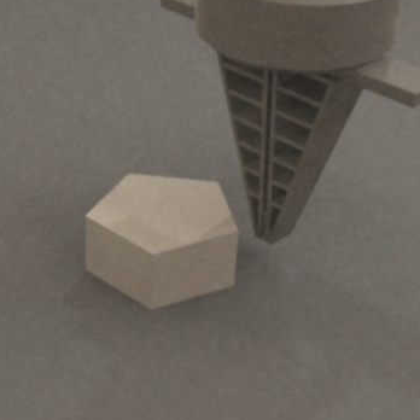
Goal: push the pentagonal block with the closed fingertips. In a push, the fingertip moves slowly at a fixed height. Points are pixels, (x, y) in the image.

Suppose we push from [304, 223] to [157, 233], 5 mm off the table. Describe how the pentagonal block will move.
It slides, and turns counterclockwise by about 40° (seen from above).
